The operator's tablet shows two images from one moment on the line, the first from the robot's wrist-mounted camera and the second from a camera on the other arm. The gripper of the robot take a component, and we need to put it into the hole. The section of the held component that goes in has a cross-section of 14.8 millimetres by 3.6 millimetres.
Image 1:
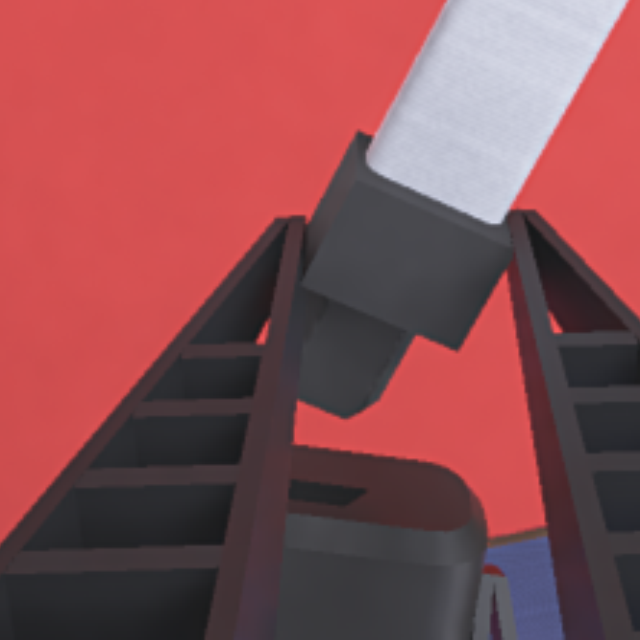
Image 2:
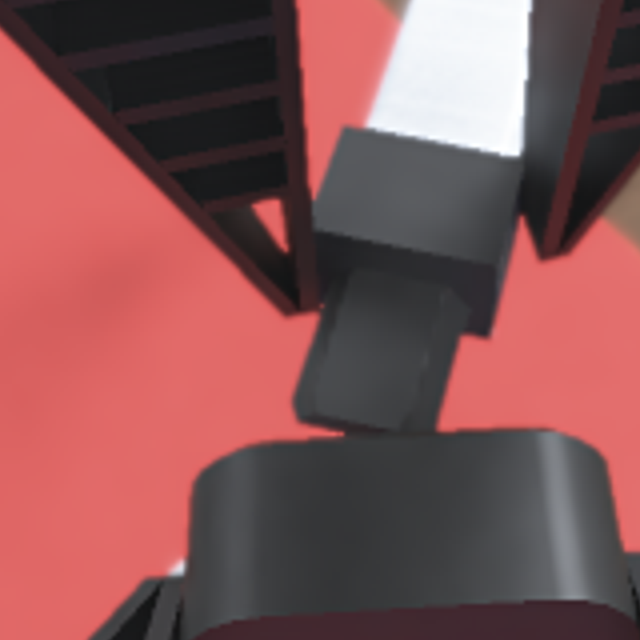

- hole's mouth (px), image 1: x=303, y=490
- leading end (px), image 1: x=316, y=400
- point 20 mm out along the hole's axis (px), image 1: x=330, y=328
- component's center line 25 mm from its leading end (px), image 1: x=409, y=231
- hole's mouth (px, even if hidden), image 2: x=354, y=464
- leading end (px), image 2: x=355, y=430
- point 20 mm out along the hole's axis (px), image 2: x=349, y=295
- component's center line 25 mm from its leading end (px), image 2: x=418, y=226
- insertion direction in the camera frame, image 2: [0.07, 0.70, -0.71]
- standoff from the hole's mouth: 8.0 mm
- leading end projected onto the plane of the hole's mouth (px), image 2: x=357, y=501
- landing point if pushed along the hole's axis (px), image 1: x=306, y=462
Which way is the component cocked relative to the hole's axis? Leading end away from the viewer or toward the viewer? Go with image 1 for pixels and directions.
away
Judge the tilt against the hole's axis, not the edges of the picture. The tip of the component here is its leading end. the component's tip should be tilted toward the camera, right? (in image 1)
yes
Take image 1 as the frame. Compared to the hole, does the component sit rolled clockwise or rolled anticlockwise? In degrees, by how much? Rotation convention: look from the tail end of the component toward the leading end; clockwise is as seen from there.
2° anticlockwise
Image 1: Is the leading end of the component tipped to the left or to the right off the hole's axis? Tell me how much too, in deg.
17° left
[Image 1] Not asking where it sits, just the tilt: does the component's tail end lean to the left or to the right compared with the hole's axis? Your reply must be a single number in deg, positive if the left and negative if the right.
-17
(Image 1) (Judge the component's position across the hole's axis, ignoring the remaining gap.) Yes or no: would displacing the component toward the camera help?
Yes
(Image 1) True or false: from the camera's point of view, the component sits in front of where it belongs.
False
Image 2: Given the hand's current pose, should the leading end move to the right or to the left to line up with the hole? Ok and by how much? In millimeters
0.2 mm left
